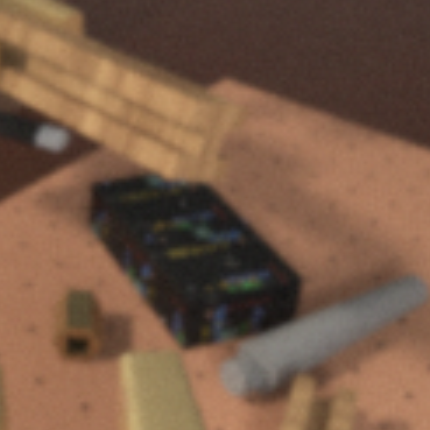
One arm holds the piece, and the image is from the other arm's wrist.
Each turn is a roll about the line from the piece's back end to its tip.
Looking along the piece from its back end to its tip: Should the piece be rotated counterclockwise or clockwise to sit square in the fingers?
Clockwise
